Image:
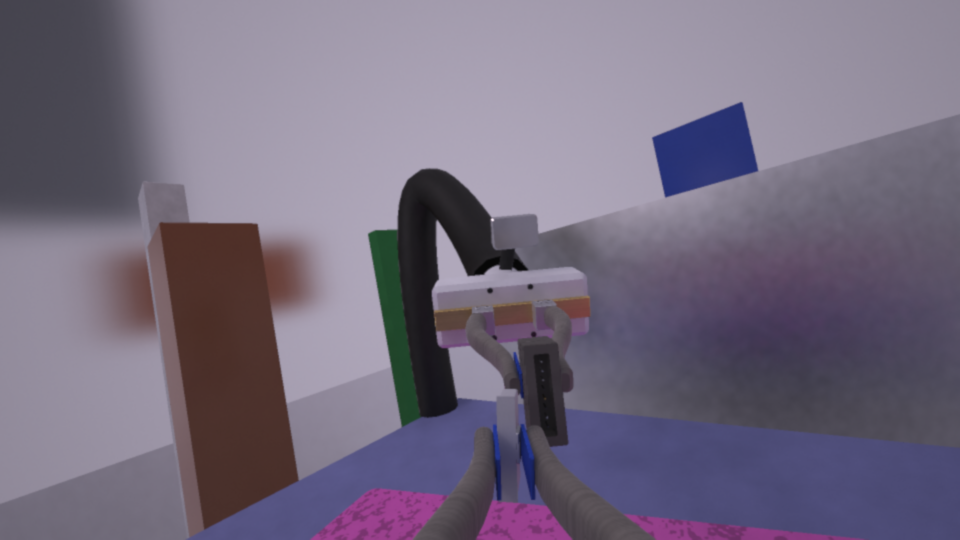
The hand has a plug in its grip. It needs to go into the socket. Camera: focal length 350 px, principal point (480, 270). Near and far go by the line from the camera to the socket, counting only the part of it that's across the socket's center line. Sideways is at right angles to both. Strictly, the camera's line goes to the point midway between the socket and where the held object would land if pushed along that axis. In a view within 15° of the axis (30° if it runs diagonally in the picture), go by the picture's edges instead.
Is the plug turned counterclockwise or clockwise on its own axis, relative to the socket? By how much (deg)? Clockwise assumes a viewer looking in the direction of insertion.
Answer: 4 degrees clockwise
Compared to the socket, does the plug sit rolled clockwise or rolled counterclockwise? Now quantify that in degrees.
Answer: 4 degrees clockwise
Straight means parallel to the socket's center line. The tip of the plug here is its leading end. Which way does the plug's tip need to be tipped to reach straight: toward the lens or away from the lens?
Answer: Toward the lens, by 8°.
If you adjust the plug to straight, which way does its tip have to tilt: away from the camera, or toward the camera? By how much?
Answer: Toward the camera, 8 degrees
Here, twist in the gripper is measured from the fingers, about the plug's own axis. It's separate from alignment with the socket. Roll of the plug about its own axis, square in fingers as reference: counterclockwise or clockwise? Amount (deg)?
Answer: 0 degrees
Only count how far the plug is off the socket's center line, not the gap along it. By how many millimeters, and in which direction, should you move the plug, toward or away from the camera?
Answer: 7.8 mm toward the camera
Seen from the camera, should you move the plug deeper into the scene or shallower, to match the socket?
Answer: Shallower
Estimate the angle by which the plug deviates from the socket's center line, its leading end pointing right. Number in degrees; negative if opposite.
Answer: 7
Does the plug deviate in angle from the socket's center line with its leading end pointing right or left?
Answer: Right
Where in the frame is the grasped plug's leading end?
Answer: (511, 432)
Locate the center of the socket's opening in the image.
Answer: (545, 395)
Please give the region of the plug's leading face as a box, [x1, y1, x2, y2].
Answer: [502, 388, 520, 477]
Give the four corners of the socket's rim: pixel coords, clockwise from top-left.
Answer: (533, 354), (549, 353), (557, 436), (541, 437)
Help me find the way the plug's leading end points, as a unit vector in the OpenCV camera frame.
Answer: [0.18, 0.15, 0.97]
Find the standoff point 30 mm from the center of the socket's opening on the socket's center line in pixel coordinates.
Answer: (560, 419)
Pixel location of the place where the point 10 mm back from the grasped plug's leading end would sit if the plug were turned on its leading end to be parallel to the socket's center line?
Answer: (513, 442)
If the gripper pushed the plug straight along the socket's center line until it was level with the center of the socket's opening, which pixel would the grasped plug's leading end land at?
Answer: (510, 428)
